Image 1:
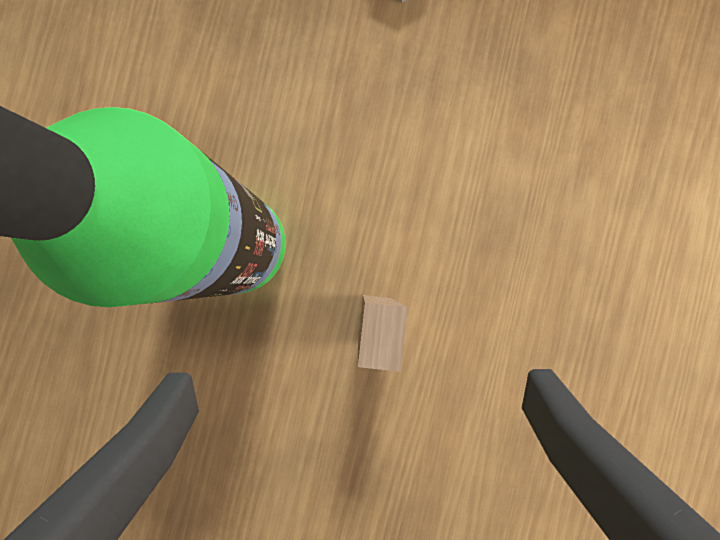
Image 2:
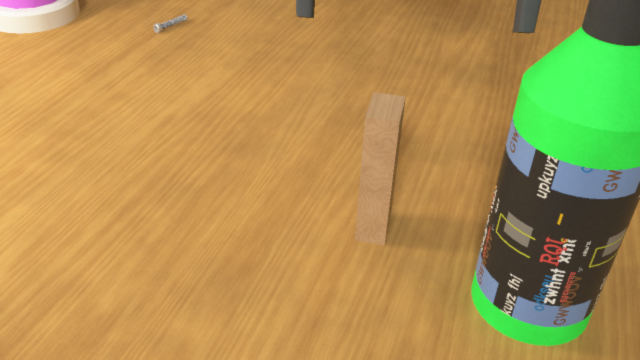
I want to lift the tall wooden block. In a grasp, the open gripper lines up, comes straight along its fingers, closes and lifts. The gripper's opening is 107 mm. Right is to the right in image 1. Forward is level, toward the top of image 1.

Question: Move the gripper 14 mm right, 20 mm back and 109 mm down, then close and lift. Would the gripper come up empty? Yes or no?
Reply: Yes

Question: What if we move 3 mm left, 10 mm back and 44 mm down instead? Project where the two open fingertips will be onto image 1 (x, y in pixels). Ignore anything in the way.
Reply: (230, 388) and (477, 386)

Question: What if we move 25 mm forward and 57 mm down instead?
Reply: (245, 306) and (474, 304)
